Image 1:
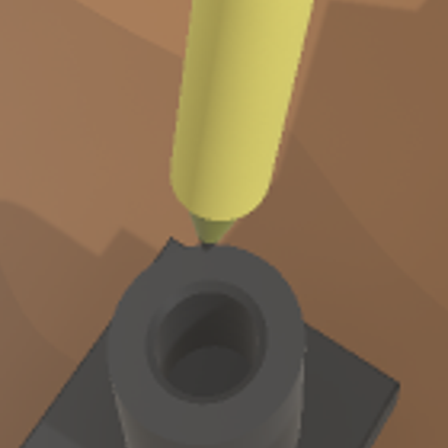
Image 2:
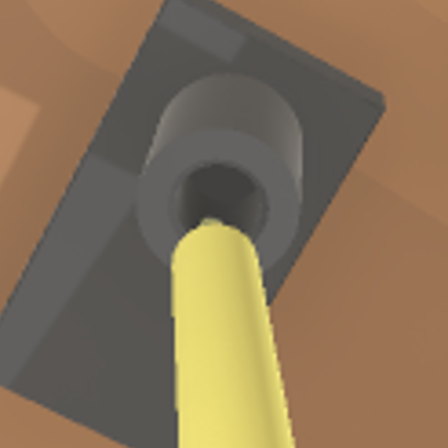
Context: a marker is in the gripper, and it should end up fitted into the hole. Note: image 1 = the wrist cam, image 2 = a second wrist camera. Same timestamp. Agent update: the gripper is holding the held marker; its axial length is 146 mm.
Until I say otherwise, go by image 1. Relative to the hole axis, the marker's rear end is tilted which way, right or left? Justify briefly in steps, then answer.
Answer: Leading end at (206, 247)
50 mm back along its center line: (244, 47)
If it were straight, that would be at (192, 57)
The difference has a component of 52.5 px right
At about 10.08 px/mm, that's 52.5 / 10.08 = 5.2 mm
Its rear end leans asin(5.2 / 50) = 6° that way, so its leading end points left
Answer: Right

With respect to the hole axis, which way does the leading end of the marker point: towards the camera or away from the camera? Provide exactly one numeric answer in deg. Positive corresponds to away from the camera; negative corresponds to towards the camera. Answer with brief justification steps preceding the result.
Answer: Leading end at (206, 247)
50 mm back along its center line: (244, 47)
If it were straight, that would be at (192, 57)
The difference has a component of 5.5 px away from the camera
At about 9.01 px/mm, that's 5.5 / 9.01 = 0.6 mm
Its rear end leans asin(0.6 / 50) = 1° that way, so its leading end points towards the camera
Answer: -1

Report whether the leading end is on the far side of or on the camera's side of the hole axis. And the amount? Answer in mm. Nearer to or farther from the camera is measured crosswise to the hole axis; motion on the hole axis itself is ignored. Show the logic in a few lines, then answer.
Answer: Image 1: leading end at (206, 247), hole at (206, 340)
Image 2: leading end at (209, 218), hole at (218, 207)
Let g be the gap along the axis, d the offset away from image 1's camera, and s the offset to the right in image 1
s ≈ 1.0 mm
In image 1 it looks 10.7 mm out along the axis: 0.31 g + 0.95 d - 0.01 s = 10.7
In image 2 it looks 1.7 mm out along the axis: 0.33 g - 0.87 d - 0.36 s = 1.7
Solving: g = 19.3 mm, d = 5.0 mm
Answer: 5.0 mm to the far side

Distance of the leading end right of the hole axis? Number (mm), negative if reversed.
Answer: 1.0
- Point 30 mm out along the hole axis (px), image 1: (199, 254)
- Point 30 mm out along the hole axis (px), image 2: (205, 276)
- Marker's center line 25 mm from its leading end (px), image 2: (216, 274)
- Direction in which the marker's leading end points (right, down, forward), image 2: [-0.12, -0.36, 0.93]
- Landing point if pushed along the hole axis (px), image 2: (217, 177)
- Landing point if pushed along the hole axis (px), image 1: (211, 302)

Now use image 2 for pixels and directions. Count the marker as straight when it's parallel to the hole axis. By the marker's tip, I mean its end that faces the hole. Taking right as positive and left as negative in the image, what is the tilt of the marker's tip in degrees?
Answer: -5°

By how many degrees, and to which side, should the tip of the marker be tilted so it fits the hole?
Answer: 5° to the right

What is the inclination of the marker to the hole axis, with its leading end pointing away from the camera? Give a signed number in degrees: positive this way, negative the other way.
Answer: 3

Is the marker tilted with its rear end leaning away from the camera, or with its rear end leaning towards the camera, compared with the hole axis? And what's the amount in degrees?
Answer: 3° towards

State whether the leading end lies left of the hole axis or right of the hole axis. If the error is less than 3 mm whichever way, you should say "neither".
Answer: neither

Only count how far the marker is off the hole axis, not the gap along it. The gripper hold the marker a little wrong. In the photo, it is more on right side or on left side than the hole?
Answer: Left side
